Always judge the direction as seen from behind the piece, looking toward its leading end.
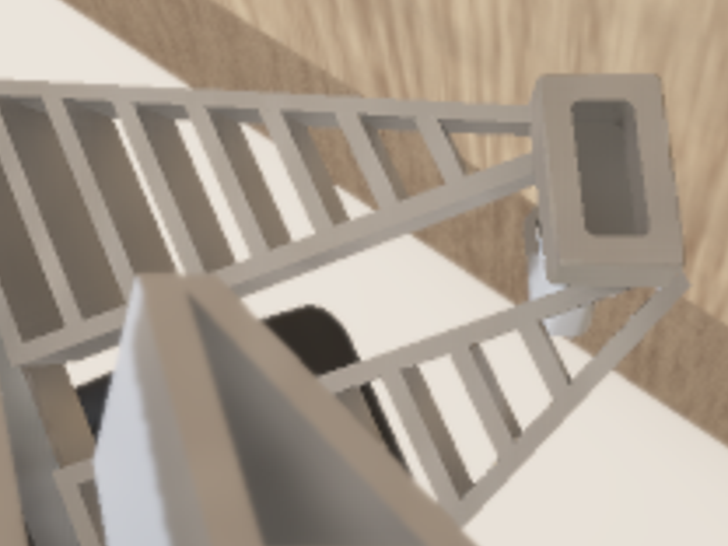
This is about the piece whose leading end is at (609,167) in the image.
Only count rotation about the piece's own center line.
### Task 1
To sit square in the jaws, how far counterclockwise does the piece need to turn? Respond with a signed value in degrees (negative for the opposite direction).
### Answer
-22
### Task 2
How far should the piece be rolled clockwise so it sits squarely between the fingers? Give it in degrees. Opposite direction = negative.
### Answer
+22
